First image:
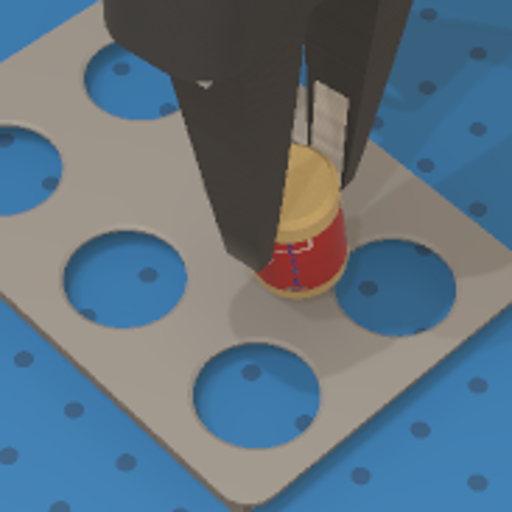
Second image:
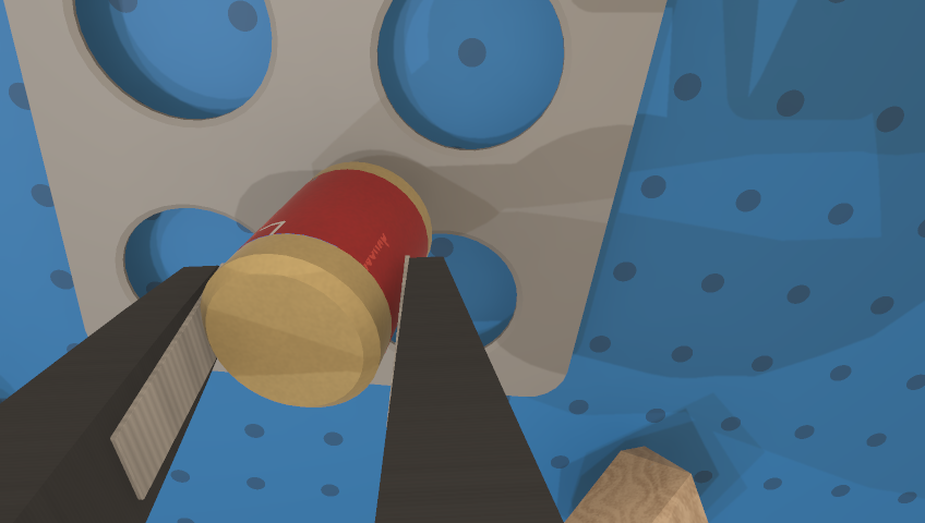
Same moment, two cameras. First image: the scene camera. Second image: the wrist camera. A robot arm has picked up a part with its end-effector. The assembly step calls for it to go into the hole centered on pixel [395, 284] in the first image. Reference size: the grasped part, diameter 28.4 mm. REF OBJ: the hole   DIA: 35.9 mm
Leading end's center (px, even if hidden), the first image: [299, 259]
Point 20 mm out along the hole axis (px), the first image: [400, 242]
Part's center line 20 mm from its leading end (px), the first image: [293, 223]
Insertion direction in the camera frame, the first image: [-0.05, 0.54, 0.84]
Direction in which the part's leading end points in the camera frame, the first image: [0.06, 0.43, 0.90]
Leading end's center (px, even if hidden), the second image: [367, 223]
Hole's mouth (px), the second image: [441, 302]
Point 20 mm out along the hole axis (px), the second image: [439, 356]
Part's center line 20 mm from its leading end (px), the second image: [333, 271]
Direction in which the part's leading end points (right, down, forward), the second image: [0.16, -0.49, 0.86]
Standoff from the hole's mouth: 6.4 mm
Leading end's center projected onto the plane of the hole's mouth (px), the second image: [371, 210]
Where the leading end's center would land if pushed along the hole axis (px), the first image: [299, 272]
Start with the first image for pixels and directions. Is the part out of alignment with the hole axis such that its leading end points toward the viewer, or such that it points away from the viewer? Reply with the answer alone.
Away
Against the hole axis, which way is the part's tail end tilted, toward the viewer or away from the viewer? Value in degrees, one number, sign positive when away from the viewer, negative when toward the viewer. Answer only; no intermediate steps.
-8
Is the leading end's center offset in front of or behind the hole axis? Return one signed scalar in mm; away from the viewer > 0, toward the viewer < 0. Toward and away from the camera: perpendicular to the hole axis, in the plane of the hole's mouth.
1.5
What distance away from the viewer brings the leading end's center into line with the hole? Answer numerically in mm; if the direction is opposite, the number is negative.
-1.5
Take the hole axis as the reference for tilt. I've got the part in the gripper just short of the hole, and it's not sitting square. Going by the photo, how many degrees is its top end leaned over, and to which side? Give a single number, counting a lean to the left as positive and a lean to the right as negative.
6°
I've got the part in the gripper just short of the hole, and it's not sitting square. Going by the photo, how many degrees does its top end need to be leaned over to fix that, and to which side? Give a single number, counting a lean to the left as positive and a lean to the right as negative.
-6°
